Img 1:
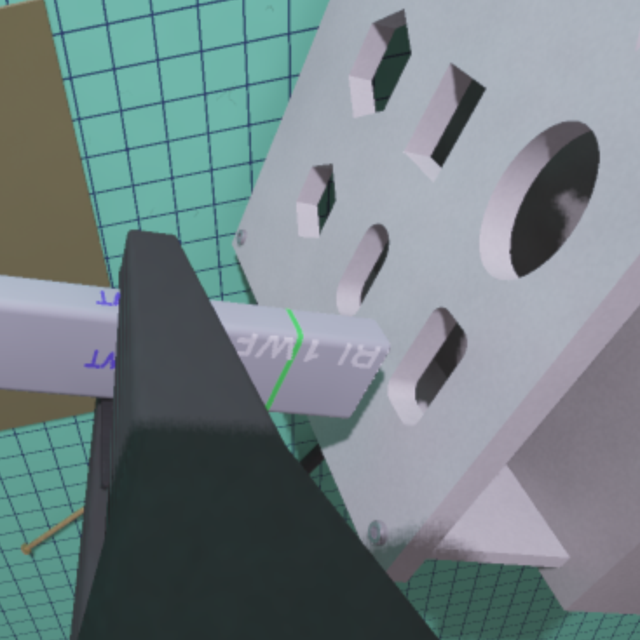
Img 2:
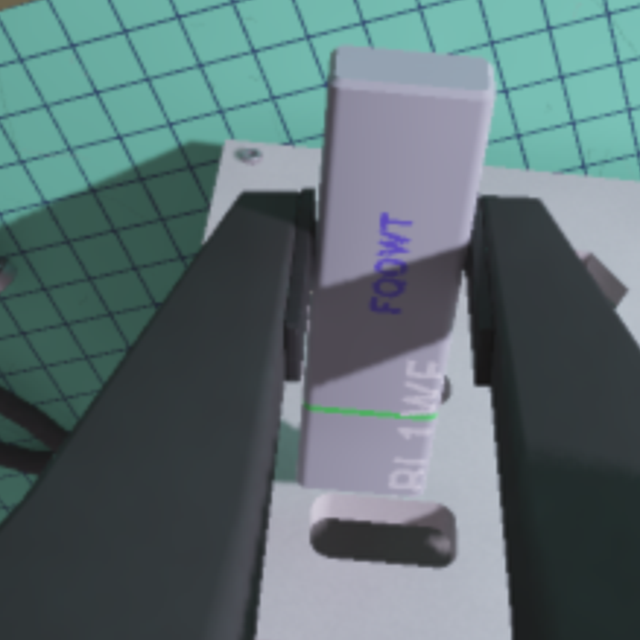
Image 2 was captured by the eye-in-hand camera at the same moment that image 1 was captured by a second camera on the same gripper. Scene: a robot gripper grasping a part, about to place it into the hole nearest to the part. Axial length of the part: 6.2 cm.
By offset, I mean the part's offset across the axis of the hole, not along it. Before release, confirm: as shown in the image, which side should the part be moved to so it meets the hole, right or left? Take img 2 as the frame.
Right
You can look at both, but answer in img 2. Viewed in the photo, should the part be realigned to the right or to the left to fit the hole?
Right
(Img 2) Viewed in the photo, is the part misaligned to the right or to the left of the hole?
Left
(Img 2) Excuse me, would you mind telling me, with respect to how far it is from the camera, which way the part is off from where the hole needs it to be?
Too far from the camera
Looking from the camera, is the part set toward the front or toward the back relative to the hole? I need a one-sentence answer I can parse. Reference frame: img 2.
It is set toward the back.
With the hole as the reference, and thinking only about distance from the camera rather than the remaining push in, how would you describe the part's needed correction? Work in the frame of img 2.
Closer to the camera
